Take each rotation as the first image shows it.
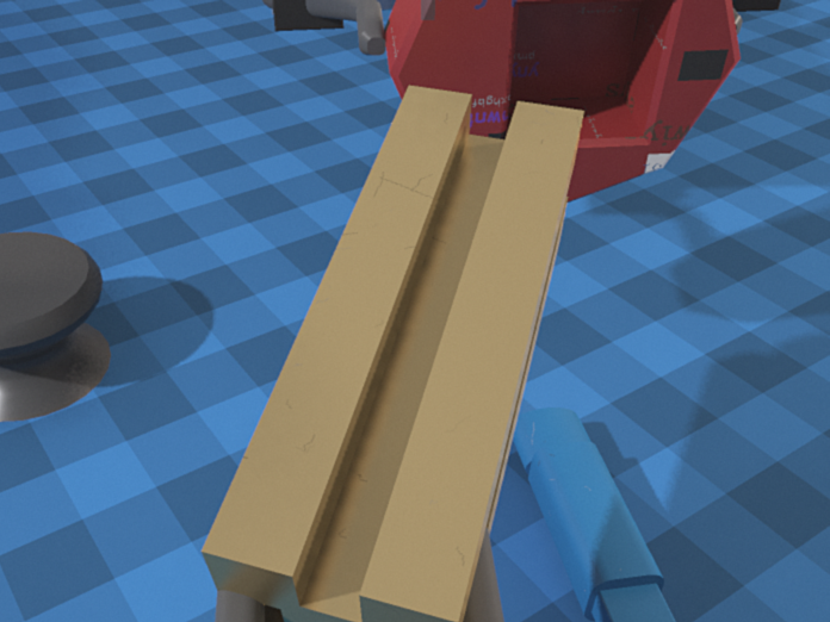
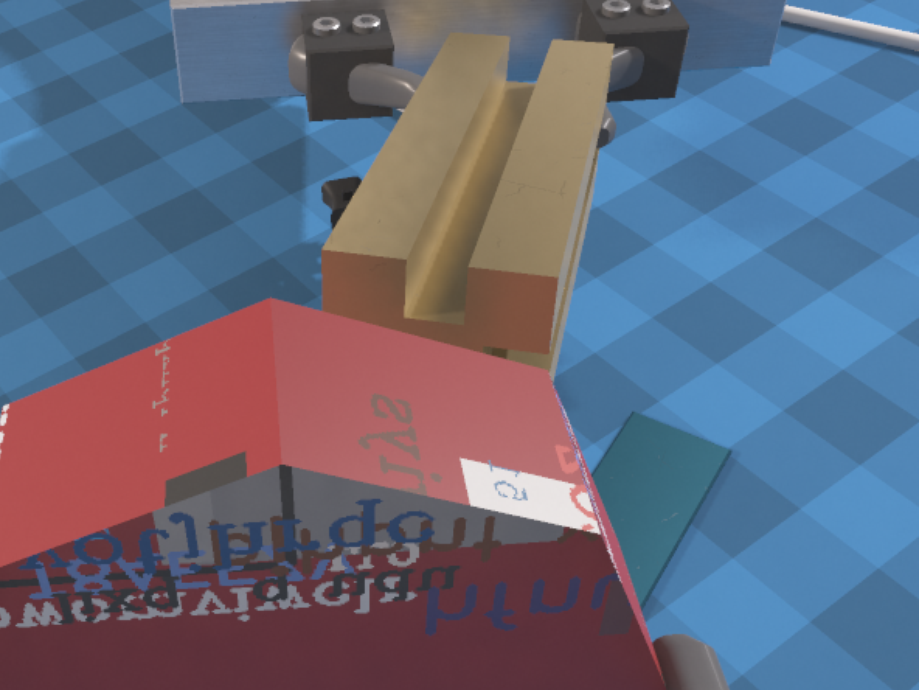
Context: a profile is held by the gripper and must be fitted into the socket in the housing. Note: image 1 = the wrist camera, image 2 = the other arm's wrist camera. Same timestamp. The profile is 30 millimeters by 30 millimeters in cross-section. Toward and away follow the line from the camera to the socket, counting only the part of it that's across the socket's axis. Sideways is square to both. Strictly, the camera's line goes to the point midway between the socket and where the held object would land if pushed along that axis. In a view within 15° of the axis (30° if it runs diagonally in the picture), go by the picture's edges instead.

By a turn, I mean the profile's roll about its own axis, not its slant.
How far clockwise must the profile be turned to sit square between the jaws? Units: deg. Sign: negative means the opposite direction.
1
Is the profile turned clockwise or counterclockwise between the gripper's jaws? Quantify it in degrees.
Counterclockwise, 1°
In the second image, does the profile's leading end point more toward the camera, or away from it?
Toward
